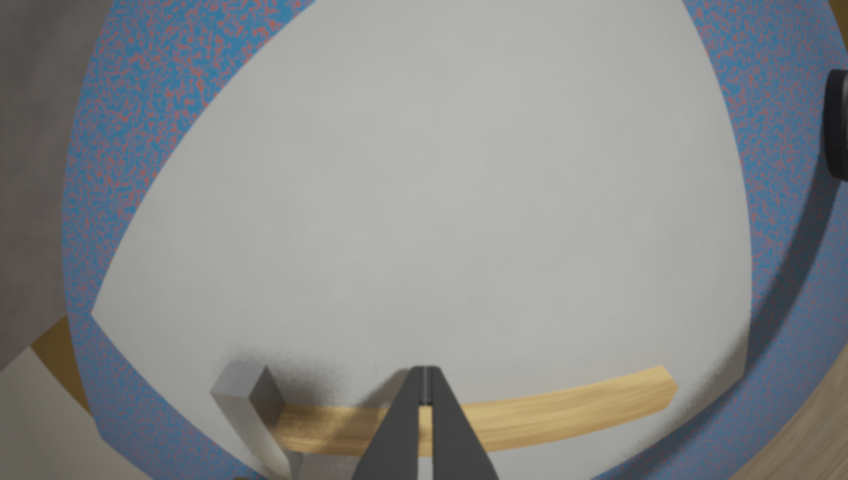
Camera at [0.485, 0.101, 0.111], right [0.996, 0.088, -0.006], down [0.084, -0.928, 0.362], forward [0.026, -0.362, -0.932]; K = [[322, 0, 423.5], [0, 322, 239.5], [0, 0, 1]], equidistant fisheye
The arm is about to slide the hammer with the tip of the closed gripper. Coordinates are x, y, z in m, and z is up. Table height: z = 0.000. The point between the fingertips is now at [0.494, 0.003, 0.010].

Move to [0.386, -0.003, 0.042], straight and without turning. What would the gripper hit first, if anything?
Nothing
